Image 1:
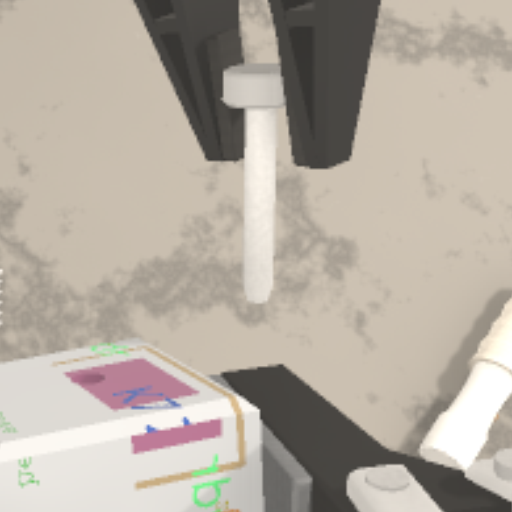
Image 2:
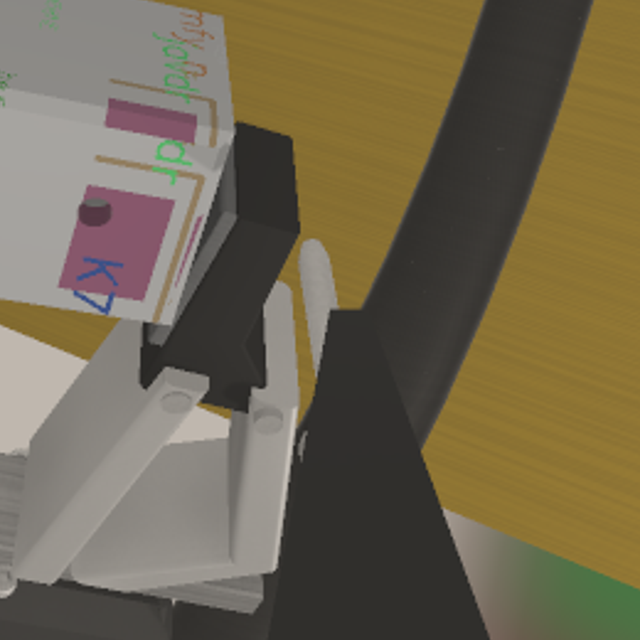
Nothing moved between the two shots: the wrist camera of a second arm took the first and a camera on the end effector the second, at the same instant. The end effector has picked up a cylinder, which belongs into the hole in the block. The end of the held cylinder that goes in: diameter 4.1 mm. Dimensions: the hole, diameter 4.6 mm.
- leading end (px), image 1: (257, 299)
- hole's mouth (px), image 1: (87, 378)
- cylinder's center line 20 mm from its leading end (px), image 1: (260, 162)
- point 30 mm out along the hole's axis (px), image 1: (68, 160)
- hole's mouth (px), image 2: (94, 212)
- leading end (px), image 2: (311, 246)
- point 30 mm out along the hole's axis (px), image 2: (81, 392)
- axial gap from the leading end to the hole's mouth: 5.1 mm
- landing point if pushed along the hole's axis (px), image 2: (306, 221)
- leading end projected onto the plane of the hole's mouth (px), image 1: (259, 334)
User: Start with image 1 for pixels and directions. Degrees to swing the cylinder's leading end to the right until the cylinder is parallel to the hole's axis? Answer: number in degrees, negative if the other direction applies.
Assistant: 4
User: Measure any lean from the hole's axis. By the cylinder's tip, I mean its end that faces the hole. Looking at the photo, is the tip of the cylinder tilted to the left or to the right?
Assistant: To the left.
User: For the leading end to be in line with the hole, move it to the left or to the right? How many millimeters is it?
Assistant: 23.4 mm left
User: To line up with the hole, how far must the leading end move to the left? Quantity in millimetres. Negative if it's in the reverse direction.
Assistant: 23.4
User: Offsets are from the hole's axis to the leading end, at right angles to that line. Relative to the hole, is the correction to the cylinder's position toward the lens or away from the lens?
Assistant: Toward the lens
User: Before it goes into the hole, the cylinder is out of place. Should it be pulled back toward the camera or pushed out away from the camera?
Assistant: Pulled back
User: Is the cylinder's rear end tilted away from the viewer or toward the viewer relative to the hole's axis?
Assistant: toward
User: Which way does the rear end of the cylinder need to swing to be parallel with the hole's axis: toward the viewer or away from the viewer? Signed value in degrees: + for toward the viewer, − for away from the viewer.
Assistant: -4
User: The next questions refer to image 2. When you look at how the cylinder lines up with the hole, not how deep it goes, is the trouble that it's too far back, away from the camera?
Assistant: Yes
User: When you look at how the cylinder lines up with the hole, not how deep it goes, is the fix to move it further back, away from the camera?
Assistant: No
